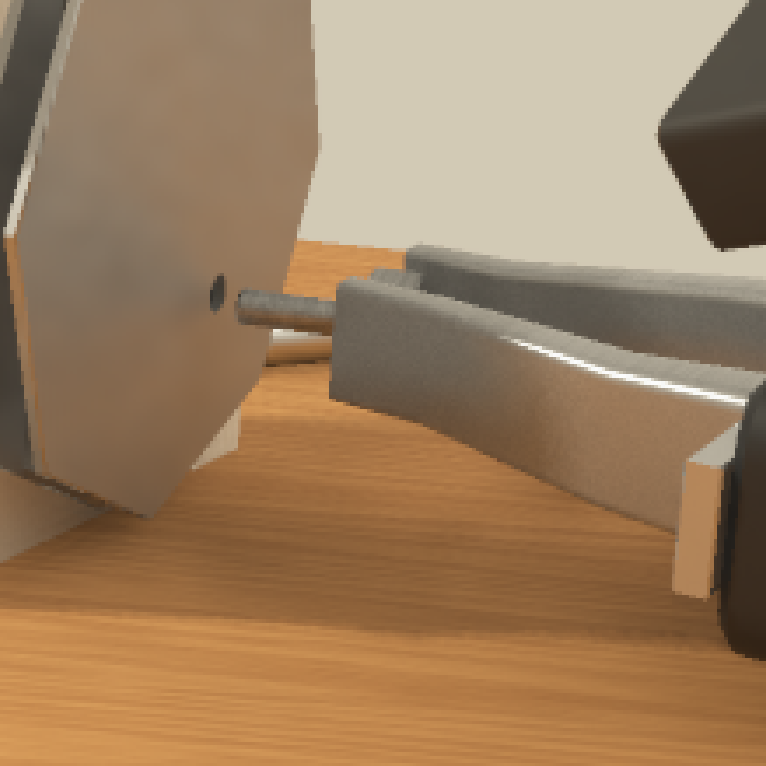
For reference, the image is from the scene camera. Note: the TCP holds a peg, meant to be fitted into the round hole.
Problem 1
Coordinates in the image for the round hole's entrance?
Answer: [217, 293]
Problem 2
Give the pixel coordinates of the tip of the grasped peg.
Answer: [238, 305]
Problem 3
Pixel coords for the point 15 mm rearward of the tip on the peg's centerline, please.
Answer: [326, 317]
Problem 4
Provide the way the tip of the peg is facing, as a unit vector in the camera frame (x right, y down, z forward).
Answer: [-0.98, -0.13, 0.12]
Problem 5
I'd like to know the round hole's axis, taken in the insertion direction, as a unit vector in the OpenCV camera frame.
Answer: [-0.93, -0.18, 0.32]
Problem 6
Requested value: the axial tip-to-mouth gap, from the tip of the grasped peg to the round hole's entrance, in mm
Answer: 4.0 mm
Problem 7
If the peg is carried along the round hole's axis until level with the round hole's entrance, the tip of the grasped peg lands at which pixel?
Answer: [217, 301]
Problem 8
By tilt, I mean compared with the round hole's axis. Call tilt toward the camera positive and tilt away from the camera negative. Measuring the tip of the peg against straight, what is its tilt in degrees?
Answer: +12°
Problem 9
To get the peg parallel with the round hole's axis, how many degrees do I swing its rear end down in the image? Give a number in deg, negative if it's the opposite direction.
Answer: 4
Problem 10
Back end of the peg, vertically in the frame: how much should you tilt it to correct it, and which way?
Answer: 4°, down
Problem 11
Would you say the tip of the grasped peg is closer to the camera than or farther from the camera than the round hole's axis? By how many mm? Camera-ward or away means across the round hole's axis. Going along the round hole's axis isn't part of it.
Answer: Farther, 0.3 mm
